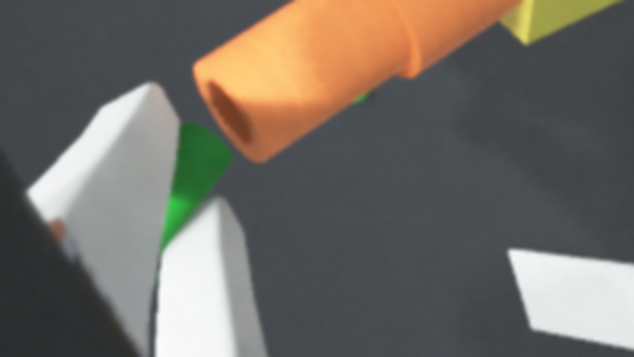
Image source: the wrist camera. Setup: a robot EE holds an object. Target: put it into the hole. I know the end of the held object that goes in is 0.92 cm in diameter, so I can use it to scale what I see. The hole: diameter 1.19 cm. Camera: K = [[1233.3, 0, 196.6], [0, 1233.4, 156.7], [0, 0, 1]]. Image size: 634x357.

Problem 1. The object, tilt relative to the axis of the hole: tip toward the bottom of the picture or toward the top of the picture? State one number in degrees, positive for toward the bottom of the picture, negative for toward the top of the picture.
-18
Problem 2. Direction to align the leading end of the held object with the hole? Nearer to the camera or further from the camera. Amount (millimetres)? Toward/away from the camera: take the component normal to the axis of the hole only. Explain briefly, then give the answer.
Tip at [207, 142], hole at [228, 113]
Gap along the axis ≈ 7.2 mm
Pushed straight in, it lands at [246, 116]
Its miss has a component of 12.8 px nearer to the camera
Scale that way ≈ 1.69 px/mm
Offset = 12.8 / 1.69 = 7.6 mm
Answer: Further, 7.6 mm
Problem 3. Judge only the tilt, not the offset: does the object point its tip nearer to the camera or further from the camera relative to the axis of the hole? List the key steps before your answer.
If it were straight, the object would be seen about 77° from end-on
It's seen about 70° from end-on
Its back end leans 77 - 70 = 7° nearer to the camera, so its tip points further from the camera
Answer: Further
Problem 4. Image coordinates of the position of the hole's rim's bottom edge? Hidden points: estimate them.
[249, 144]
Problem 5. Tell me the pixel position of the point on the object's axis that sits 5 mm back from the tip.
[187, 168]
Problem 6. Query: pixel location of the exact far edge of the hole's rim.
[221, 118]
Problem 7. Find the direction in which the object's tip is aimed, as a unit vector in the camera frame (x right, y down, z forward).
[0.58, -0.75, 0.32]
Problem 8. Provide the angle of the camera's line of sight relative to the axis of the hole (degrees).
75 degrees
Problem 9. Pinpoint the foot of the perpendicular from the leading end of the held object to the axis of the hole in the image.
[190, 137]
